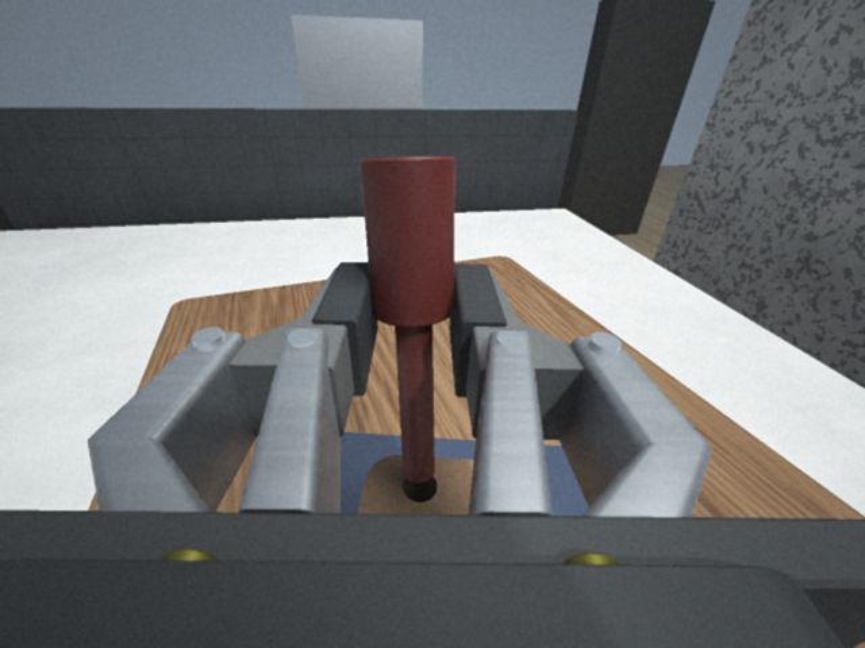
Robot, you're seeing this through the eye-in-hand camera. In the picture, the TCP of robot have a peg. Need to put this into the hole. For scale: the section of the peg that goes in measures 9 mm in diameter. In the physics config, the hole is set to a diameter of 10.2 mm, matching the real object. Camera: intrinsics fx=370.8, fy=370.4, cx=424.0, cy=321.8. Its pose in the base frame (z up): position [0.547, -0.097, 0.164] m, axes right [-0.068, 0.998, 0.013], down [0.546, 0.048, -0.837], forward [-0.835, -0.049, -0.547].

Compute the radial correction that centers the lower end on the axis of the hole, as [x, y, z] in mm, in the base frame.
[-0.4, 0.3, 0.0]
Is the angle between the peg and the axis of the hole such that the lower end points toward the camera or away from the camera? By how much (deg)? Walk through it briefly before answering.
If it were straight, the peg would be seen about 35° from end-on
It's seen about 46° from end-on
Its back end leans 46 - 35 = 11° away from the camera, so its lower end points toward the camera
So: 11 degrees toward
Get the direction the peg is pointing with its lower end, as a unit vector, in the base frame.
[0.19, 0.05, -0.98]
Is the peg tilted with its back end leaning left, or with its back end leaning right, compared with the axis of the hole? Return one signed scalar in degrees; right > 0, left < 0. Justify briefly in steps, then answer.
Lower end at (419, 473)
50 mm back along its center line: (413, 305)
If it were straight, that would be at (420, 325)
The difference has a component of 8.1 px left
At about 4.56 px/mm, that's 8.1 / 4.56 = 1.8 mm
Its back end leans asin(1.8 / 50) = 2° that way, so its lower end points right
So: -2
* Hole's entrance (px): (420, 486)
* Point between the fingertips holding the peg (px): (413, 298)
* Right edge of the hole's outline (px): (437, 486)
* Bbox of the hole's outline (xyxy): [402, 470, 437, 502]
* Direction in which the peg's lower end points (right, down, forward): [0.02, 0.93, 0.38]
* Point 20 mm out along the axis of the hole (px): (420, 440)
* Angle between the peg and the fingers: 101 degrees
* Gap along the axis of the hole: 6.7 mm
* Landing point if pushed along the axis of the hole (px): (418, 487)
